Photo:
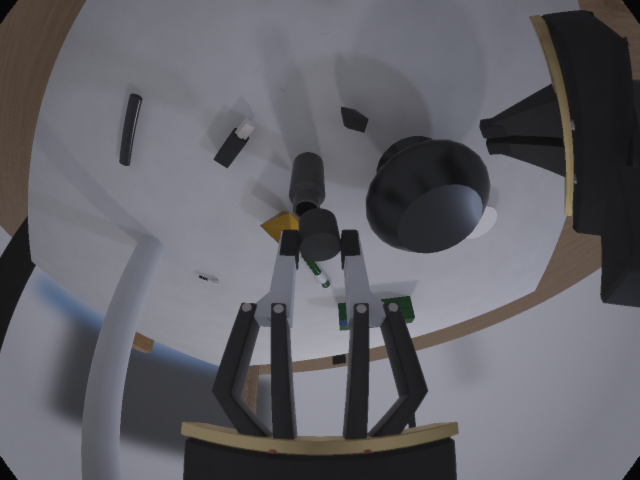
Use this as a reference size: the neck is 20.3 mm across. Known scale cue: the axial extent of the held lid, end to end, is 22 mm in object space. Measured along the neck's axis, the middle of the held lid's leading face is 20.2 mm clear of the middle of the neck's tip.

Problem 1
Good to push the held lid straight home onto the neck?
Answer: No. Tilt the held lid's rear end 4 degrees left, pivoting on its leading end. Shift the held lid 7.7 mm left and 6.6 mm to the far side. Then push it straight on.
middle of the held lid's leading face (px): [317, 222]
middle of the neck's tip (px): [306, 210]
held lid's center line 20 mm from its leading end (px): [320, 245]
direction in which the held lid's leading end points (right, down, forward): [-0.09, -0.72, 0.68]
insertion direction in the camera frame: [-0.02, -0.74, 0.67]
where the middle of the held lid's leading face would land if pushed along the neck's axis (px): [317, 203]
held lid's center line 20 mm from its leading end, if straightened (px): [317, 245]
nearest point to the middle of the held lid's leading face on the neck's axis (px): [305, 229]
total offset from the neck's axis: 10.1 mm
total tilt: 4 degrees
